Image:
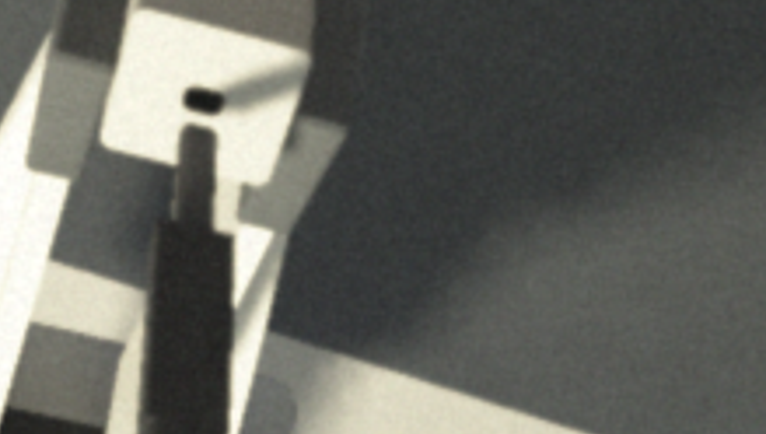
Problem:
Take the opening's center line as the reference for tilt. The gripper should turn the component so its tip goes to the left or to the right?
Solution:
So the tip goes to the right.
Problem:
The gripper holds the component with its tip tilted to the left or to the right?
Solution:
The tip is tilted to the left.
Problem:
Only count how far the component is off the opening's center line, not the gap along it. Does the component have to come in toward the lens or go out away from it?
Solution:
in
